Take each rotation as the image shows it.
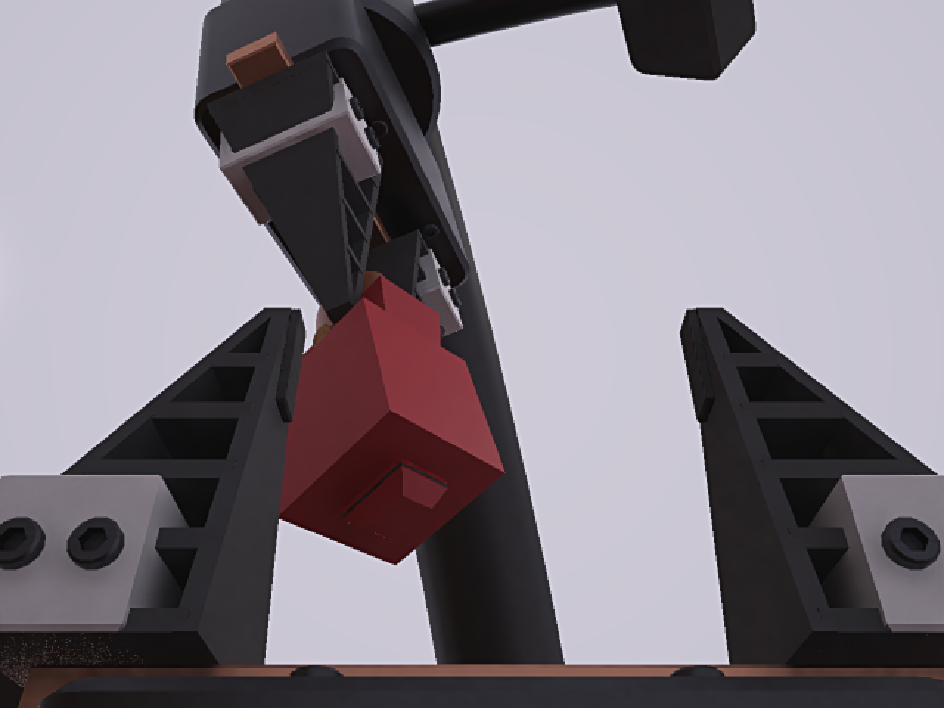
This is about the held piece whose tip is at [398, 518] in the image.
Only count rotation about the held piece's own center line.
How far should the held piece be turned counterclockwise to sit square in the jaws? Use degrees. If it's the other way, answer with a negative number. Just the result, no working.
-24

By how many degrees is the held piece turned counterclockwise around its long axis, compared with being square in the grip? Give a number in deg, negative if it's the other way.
24
